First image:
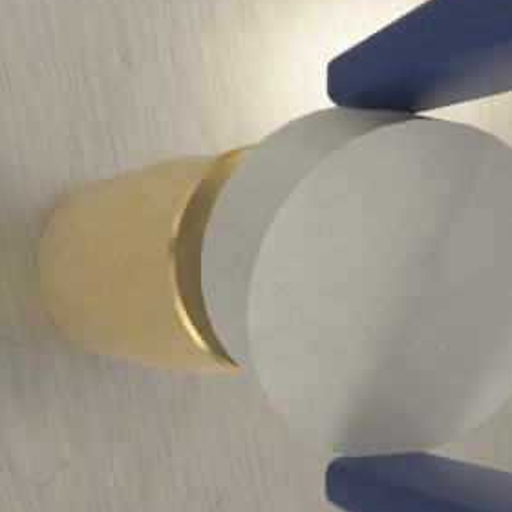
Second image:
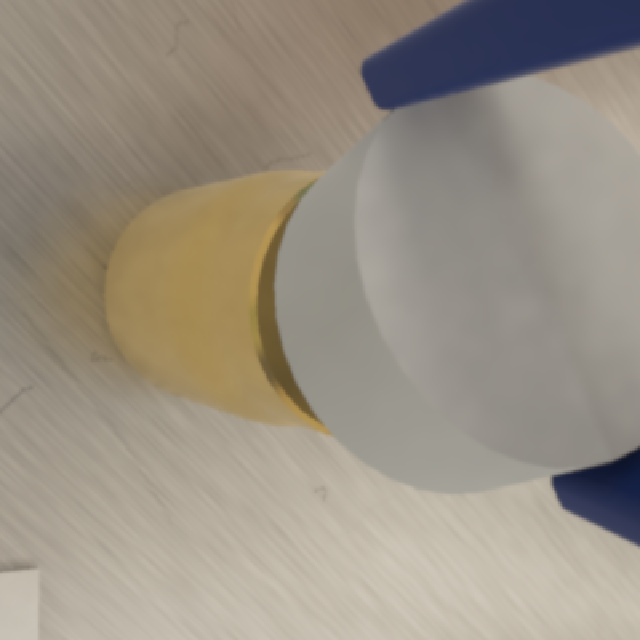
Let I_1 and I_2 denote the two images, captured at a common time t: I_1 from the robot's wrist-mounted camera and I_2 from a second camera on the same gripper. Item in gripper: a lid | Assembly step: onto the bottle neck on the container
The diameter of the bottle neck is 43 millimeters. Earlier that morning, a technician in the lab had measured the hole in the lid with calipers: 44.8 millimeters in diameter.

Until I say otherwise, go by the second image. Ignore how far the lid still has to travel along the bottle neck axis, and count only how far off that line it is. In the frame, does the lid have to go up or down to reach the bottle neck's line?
It has to go up in the frame.
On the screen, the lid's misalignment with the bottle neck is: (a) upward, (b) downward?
(b) downward
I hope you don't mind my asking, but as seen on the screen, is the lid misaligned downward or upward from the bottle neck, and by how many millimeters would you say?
Downward, 0.8 mm
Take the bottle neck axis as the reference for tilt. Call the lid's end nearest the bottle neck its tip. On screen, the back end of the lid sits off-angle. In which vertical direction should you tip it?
Down
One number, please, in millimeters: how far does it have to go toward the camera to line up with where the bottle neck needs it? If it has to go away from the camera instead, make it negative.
-1.2 mm
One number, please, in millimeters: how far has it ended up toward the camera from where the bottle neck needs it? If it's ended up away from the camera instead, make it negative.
+1.2 mm
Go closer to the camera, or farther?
Farther.
